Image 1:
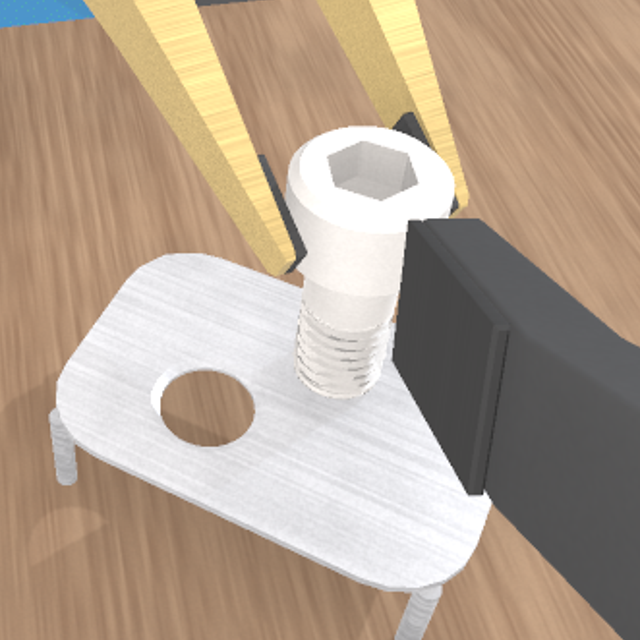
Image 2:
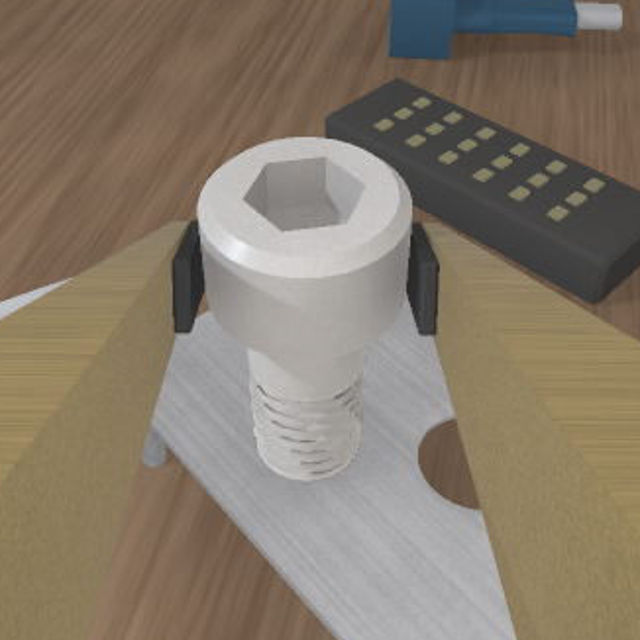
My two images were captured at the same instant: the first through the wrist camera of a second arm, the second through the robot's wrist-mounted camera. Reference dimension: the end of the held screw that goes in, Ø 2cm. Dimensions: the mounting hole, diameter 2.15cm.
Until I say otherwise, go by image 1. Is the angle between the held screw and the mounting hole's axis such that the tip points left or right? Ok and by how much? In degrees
Right, 1°
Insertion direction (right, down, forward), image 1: [0.04, 0.69, 0.72]
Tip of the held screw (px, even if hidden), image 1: (335, 367)
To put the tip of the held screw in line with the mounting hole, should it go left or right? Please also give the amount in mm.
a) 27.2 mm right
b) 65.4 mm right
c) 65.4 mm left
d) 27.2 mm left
d
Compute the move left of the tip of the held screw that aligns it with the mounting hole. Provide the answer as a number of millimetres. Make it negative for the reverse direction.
27.2
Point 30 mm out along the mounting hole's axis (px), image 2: (499, 340)
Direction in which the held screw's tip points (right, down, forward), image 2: [0.01, 0.76, 0.65]
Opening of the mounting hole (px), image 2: (477, 456)
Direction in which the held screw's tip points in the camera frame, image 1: [0.04, 0.72, 0.69]
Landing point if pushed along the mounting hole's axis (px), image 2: (307, 442)
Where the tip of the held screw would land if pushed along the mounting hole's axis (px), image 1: (335, 370)
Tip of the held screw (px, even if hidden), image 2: (307, 438)
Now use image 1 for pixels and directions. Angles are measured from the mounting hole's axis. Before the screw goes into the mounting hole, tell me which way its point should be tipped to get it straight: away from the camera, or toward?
Away
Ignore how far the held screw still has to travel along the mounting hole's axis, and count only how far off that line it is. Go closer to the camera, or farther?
Closer.
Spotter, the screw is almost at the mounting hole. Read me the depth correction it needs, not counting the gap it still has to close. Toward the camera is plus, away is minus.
+14.6 mm
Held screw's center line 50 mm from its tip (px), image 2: (305, 235)
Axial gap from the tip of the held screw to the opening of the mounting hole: 1.3 mm
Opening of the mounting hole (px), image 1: (207, 403)
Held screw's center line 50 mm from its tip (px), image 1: (365, 202)
